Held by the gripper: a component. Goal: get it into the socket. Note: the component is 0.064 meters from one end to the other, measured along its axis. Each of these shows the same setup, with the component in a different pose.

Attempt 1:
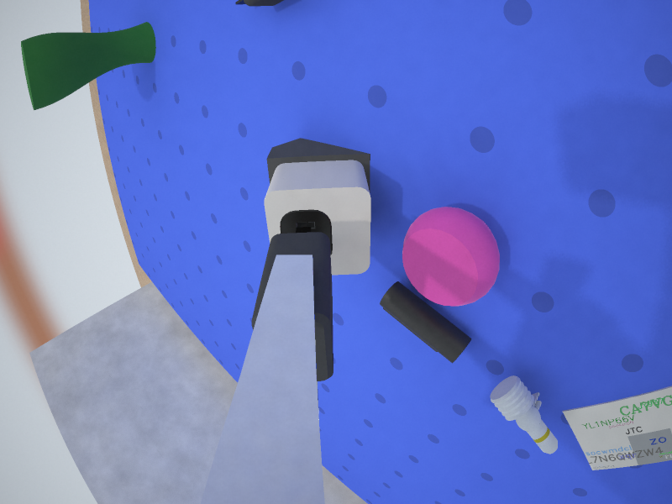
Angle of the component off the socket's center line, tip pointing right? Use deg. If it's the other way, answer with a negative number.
0
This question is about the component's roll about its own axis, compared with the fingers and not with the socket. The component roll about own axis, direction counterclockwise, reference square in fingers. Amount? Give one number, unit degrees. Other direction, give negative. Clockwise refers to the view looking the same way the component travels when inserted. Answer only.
2
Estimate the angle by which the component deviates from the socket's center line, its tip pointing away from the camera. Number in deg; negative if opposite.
0
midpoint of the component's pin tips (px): (305, 240)
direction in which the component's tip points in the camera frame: [-0.02, -0.55, 0.83]

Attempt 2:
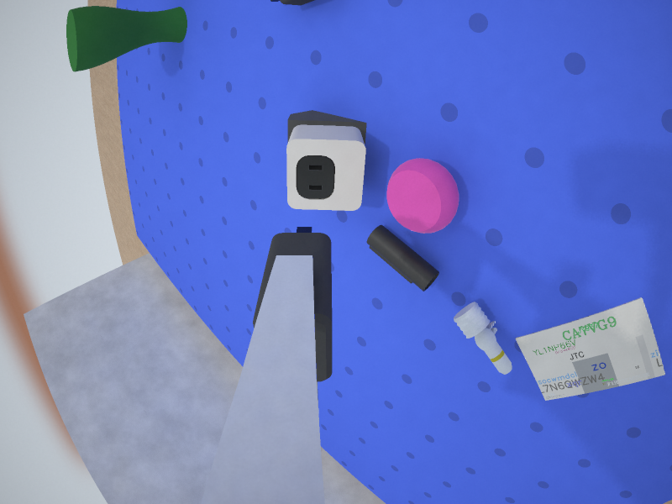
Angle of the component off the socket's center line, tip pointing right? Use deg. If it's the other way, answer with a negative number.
0
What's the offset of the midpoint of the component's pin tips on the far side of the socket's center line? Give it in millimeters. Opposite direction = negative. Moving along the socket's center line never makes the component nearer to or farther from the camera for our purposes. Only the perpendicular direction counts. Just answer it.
3.7
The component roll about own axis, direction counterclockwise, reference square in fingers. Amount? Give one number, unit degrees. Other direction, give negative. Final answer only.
0
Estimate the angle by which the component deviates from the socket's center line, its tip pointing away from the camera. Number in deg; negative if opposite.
0
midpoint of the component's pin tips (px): (305, 240)
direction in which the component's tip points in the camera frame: [-0.02, -0.55, 0.83]

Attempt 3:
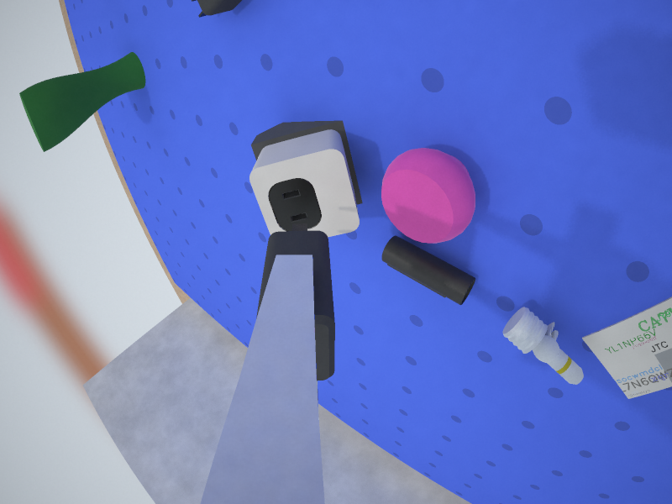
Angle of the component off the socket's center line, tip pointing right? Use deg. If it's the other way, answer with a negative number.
-2
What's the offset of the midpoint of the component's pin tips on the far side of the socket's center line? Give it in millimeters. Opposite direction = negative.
3.8
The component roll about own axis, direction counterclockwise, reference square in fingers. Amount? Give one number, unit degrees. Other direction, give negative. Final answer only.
0
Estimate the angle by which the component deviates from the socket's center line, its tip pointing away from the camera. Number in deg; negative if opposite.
-1
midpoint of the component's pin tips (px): (300, 237)
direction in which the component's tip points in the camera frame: [-0.06, -0.58, 0.81]

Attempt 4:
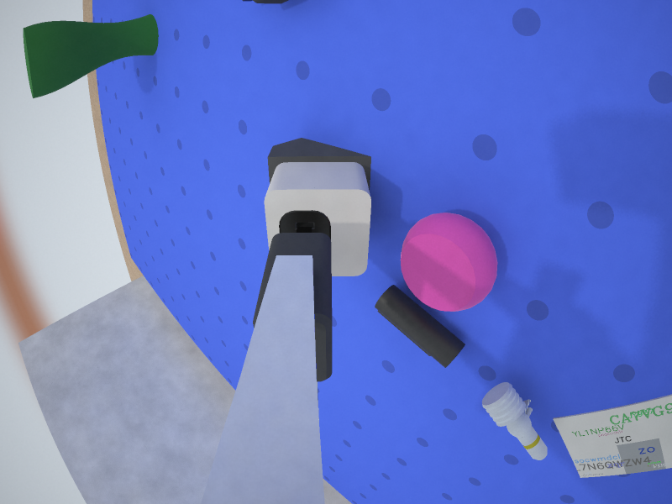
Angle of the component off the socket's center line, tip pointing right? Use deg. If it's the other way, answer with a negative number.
0
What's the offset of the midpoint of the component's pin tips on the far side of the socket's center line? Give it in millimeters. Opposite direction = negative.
0.0
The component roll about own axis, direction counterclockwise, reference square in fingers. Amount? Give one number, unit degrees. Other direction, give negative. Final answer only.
0
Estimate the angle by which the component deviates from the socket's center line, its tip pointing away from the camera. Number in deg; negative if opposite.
0
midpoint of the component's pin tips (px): (305, 240)
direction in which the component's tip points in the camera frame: [-0.02, -0.55, 0.83]

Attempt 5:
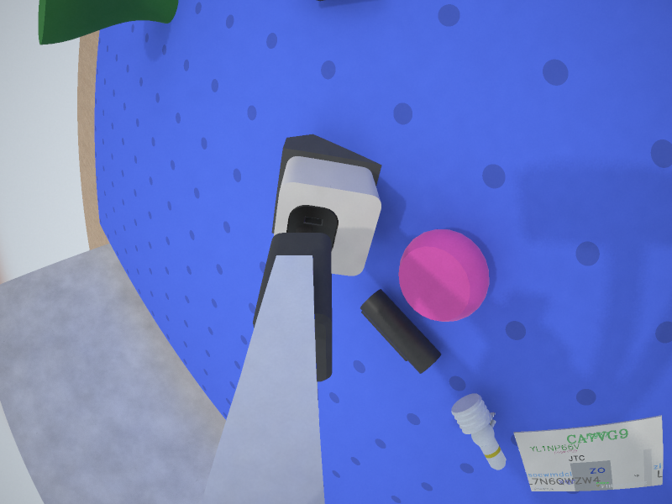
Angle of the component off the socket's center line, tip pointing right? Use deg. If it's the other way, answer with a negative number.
1
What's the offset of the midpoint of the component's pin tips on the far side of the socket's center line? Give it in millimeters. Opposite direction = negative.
-0.3
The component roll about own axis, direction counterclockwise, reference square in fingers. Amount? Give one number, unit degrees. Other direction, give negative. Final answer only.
0
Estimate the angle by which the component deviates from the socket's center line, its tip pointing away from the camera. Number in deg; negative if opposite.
0
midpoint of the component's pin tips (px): (305, 240)
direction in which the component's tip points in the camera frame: [-0.02, -0.55, 0.83]

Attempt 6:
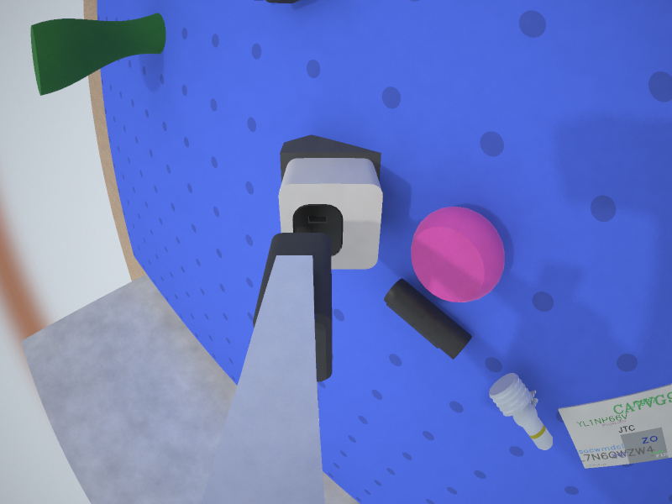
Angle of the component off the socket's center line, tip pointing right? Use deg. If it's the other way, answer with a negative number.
0
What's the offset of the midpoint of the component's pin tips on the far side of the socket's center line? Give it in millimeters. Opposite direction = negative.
0.8
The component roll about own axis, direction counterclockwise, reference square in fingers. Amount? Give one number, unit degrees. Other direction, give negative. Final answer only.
0
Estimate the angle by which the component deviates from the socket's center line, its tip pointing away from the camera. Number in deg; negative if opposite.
0
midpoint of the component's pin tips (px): (305, 240)
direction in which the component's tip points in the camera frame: [-0.02, -0.55, 0.83]

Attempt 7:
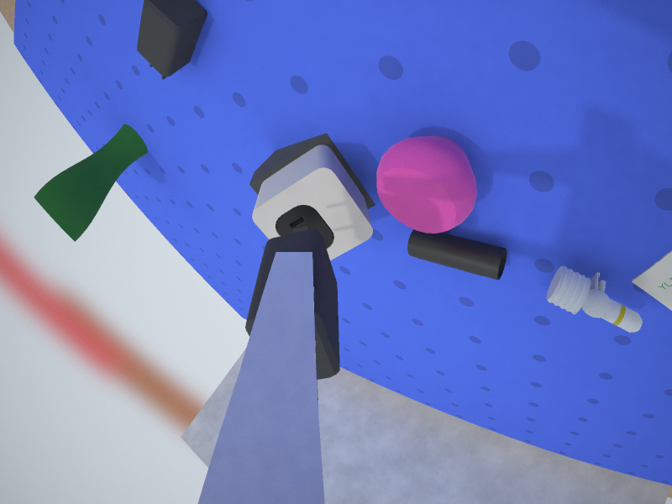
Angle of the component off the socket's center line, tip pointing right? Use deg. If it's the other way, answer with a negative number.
2
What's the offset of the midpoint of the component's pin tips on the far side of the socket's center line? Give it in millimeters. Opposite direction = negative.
-5.2
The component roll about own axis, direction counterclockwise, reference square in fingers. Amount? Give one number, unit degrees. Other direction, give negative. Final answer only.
14
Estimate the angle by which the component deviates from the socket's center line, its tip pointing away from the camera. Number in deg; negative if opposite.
1
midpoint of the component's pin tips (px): (305, 240)
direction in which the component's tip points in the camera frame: [-0.02, -0.55, 0.83]

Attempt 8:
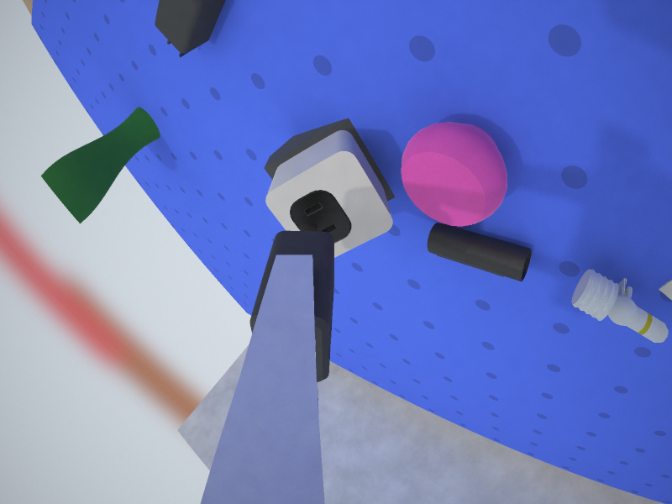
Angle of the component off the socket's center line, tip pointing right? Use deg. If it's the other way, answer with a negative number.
2
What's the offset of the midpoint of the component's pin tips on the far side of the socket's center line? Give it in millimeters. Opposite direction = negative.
3.8
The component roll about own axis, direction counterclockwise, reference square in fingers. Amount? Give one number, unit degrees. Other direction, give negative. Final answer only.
0
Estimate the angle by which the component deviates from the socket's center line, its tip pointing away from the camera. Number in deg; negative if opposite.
-2
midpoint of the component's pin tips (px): (310, 237)
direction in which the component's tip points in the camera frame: [0.03, -0.58, 0.82]
